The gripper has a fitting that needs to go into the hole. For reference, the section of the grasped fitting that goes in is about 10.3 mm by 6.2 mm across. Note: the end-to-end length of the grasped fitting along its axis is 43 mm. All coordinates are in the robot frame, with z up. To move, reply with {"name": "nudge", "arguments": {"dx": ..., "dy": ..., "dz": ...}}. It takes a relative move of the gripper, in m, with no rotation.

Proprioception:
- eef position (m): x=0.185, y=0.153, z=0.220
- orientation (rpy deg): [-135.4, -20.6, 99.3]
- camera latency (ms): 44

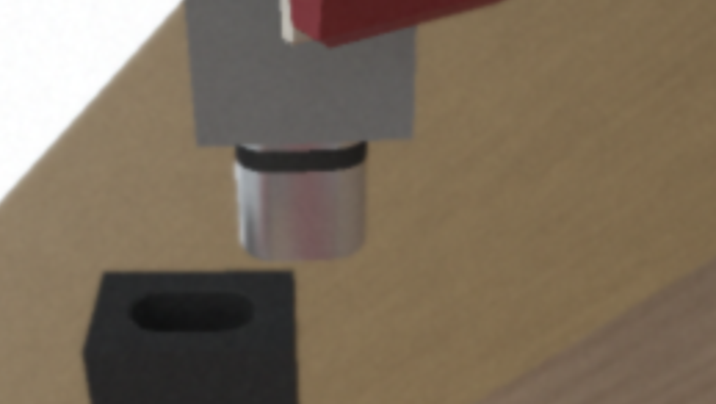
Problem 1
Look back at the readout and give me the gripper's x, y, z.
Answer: x=0.185, y=0.153, z=0.220

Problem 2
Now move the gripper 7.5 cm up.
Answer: {"name": "nudge", "arguments": {"dx": 0.000, "dy": 0.000, "dz": 0.075}}
